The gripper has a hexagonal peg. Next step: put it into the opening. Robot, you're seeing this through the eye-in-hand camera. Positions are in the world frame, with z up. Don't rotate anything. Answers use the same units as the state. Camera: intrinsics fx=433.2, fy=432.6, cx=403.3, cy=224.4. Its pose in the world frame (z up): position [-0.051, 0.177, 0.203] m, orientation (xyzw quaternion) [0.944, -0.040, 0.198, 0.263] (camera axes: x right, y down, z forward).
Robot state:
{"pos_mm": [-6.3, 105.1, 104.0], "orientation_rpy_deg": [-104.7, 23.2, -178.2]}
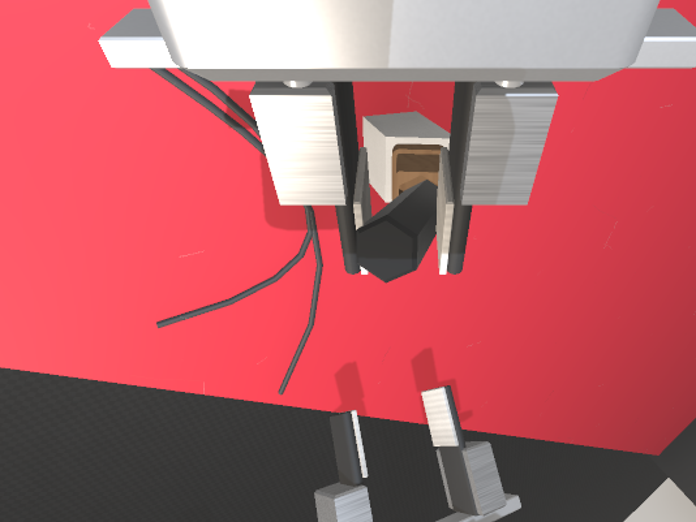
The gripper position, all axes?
[-6.3, 105.1, 104.0]

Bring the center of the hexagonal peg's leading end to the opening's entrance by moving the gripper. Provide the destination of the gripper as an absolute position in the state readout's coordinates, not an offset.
[-1.1, 98.6, 87.9]
